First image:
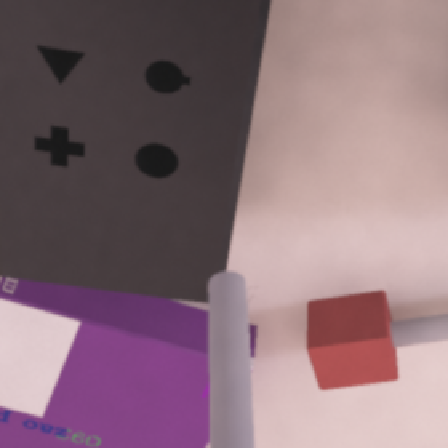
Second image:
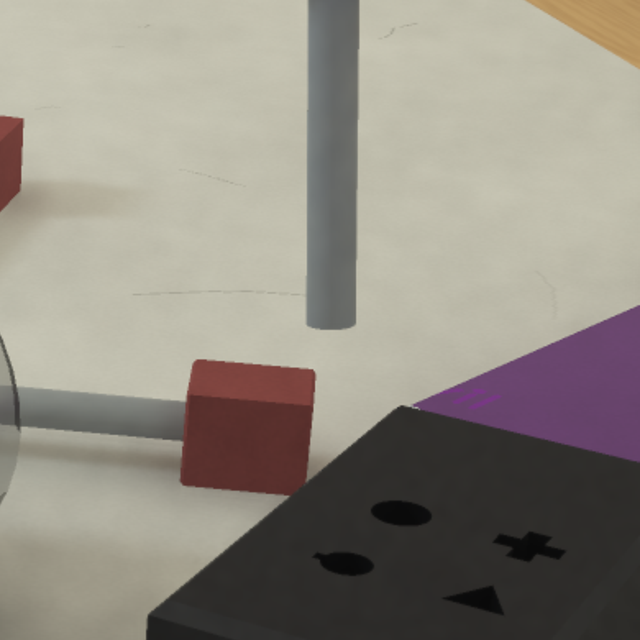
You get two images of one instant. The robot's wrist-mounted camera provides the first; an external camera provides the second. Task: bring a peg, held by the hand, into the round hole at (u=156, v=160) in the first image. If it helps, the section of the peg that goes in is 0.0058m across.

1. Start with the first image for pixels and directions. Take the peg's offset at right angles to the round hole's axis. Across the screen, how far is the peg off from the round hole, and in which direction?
14.3 mm to the right
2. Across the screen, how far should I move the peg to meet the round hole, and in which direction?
14.3 mm to the left
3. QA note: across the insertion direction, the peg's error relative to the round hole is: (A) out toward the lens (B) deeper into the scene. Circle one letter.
B
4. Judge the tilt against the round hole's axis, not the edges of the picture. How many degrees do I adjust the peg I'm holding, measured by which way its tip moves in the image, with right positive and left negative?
7°
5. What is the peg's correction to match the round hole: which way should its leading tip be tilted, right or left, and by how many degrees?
Right, 7 degrees
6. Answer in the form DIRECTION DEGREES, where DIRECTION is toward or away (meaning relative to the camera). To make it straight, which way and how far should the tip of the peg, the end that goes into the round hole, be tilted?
away 3
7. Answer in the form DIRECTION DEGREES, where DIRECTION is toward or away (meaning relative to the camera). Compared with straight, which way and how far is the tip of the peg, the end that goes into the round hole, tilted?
toward 3
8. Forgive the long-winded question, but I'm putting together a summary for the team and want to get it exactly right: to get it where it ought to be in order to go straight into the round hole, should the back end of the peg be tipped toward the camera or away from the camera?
Toward
